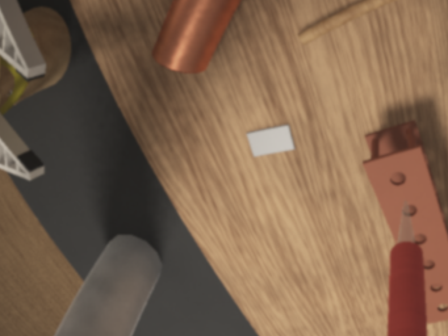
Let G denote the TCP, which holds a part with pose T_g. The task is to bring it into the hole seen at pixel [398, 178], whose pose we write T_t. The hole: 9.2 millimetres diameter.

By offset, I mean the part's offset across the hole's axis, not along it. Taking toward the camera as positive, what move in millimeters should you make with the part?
-8.4 mm
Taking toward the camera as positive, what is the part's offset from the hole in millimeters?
8.4 mm
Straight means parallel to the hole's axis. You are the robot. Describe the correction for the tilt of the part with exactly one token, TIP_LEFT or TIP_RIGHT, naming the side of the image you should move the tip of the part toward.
TIP_LEFT
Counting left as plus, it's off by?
-3.0 mm
